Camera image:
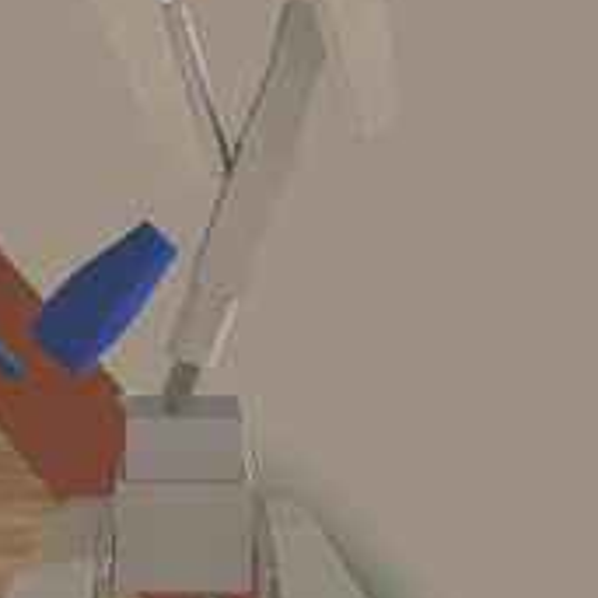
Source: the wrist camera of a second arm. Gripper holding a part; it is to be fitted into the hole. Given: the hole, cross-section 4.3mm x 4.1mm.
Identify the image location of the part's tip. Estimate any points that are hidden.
[169, 412]

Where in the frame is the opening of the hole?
[184, 406]

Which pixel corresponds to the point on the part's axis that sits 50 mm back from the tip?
[299, 52]

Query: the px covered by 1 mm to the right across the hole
7.3

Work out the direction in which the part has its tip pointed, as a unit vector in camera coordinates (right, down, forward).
[-0.34, 0.94, 0.00]

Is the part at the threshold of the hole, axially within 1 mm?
yes

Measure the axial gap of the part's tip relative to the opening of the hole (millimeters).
0.7 mm

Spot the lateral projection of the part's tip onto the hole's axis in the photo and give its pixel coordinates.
[184, 401]

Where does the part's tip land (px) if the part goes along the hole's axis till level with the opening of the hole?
[169, 417]

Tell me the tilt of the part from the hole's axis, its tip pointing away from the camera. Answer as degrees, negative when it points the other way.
-4

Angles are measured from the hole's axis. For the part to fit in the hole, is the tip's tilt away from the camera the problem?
No

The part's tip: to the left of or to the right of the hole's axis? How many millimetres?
left, 1.9 mm

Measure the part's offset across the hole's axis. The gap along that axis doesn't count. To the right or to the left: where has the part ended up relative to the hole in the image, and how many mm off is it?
To the left, 1.9 mm

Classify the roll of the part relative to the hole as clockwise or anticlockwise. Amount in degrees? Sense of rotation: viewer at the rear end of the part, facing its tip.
Unclear from this view: somewhere between 29 degrees clockwise and 28 degrees anticlockwise. I'd look again from closer, or from another side.

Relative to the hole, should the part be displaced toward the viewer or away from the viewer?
Away from the viewer

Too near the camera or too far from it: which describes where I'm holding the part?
Too near the camera.

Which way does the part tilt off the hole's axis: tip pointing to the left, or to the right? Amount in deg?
left, 20 degrees

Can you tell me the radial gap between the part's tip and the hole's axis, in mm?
7.4 mm
